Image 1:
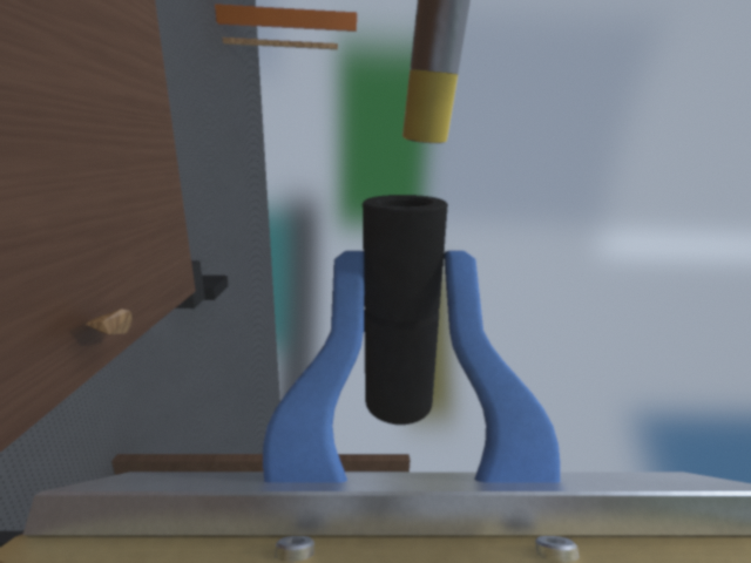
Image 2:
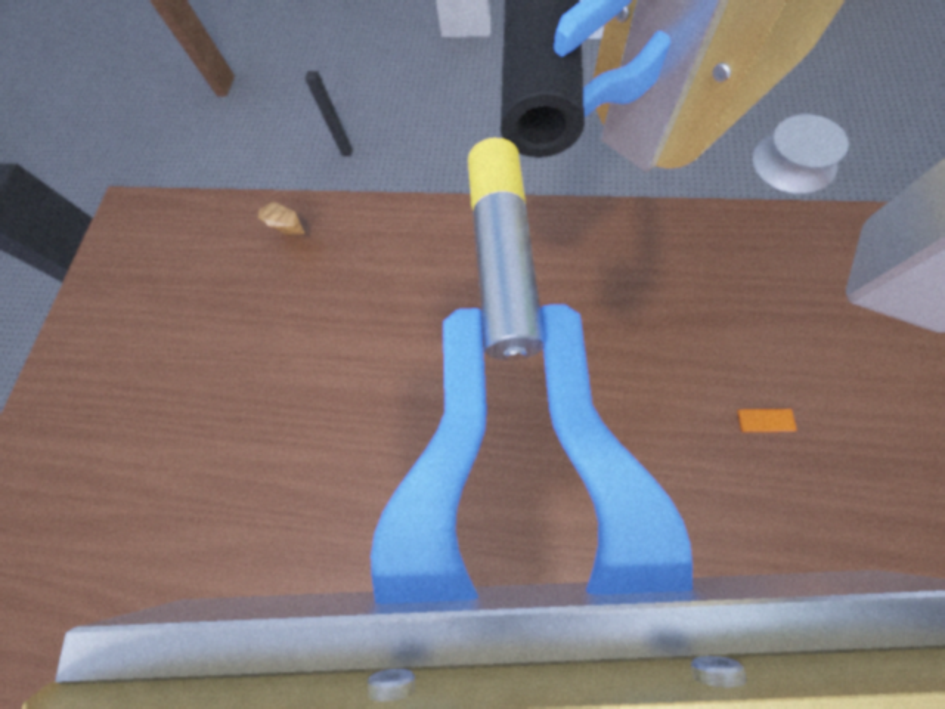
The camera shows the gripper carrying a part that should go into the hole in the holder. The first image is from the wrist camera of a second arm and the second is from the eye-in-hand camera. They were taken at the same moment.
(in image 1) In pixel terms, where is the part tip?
x=424, y=140
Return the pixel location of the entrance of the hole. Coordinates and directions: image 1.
x=404, y=201
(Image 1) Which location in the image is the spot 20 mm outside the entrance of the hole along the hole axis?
x=408, y=100
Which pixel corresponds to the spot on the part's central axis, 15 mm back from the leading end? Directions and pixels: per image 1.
x=434, y=66
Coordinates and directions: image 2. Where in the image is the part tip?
x=493, y=157
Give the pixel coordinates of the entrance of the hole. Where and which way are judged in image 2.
x=541, y=128
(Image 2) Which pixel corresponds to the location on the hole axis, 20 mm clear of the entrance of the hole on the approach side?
x=541, y=203
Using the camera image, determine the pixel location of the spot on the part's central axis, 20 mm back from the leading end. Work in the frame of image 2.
x=502, y=235
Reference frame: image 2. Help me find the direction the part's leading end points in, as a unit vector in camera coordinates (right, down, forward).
[-0.07, -0.92, 0.39]
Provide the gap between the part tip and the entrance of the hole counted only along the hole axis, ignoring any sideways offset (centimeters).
1.24
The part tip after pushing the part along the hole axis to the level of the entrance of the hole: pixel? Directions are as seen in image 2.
x=495, y=111
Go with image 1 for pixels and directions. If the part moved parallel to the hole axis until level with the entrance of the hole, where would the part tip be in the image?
x=421, y=193
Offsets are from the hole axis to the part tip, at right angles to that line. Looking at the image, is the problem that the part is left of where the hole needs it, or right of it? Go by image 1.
It's right of it.
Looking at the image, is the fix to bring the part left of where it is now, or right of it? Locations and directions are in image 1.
The fix is to bring it left.
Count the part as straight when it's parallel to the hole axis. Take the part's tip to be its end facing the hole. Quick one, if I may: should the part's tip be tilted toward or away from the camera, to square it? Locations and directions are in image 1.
Toward
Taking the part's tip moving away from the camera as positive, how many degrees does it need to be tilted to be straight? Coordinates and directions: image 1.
-6°
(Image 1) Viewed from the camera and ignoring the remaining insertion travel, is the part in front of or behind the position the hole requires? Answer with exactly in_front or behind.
behind
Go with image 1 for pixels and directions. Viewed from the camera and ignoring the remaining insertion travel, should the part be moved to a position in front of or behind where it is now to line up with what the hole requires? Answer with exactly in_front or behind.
in_front
